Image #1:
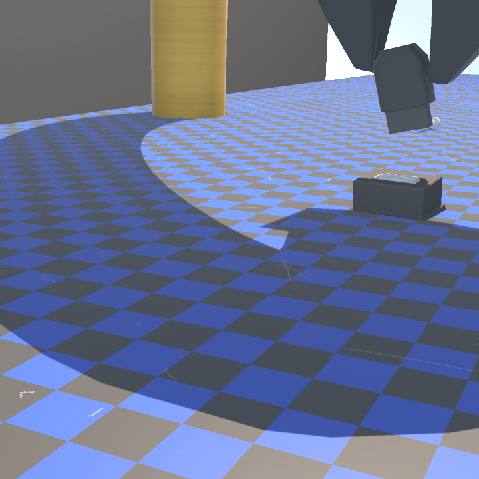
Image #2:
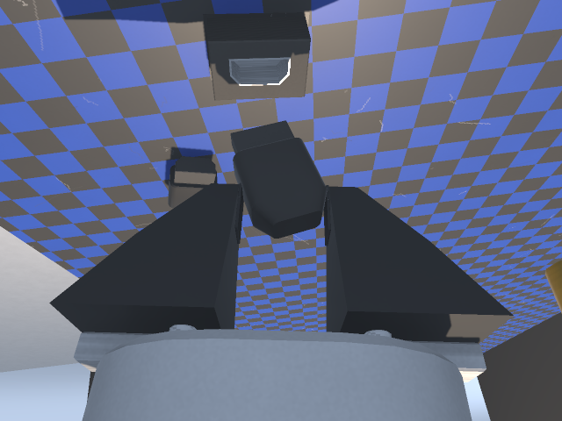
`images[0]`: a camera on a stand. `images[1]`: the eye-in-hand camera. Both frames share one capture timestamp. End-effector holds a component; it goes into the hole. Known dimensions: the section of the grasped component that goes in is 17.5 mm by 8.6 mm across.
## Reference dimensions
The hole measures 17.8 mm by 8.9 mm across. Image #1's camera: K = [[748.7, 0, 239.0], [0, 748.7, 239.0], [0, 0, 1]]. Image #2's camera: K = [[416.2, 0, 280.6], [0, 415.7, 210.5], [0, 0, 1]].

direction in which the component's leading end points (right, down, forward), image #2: [-0.33, -0.78, 0.53]
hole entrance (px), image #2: (260, 72)
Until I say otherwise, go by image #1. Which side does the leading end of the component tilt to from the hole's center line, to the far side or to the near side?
near side
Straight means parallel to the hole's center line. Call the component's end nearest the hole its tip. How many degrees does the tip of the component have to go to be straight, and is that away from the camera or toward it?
5°, away from the camera
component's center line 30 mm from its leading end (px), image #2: (291, 212)
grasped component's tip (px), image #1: (412, 129)
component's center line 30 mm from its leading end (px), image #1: (399, 57)
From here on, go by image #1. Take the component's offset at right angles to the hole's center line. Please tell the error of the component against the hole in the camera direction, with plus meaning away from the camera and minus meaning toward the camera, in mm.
+7.9 mm
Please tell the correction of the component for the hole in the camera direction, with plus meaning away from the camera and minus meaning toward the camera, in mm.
-7.9 mm
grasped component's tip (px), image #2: (258, 136)
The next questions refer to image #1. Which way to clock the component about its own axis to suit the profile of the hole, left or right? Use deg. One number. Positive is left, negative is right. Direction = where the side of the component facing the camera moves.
2
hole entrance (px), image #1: (398, 178)
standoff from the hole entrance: 19.1 mm
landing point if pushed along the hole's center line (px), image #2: (254, 95)
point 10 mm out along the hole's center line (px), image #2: (262, 92)
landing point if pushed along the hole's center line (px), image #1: (410, 173)
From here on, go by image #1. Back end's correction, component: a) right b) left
a
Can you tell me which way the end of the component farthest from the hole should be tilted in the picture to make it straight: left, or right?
Right
